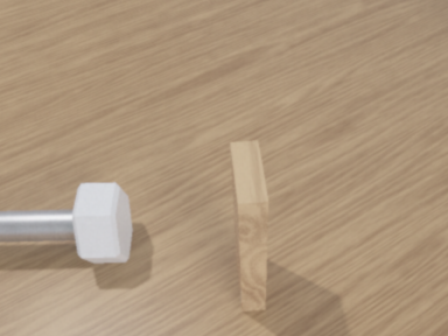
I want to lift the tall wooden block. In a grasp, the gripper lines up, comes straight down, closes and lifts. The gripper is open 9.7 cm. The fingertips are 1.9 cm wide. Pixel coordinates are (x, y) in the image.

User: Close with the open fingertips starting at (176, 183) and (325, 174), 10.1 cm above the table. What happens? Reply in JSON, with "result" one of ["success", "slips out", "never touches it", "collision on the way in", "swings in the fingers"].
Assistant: {"result": "success"}
